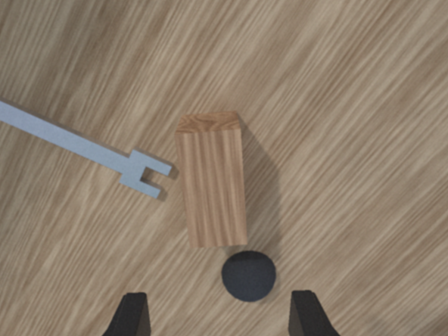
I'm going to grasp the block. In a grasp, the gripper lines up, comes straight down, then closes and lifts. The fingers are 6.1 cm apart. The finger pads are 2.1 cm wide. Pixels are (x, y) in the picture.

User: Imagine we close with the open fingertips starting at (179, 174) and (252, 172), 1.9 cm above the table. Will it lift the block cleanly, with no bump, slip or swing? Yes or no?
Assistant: Yes
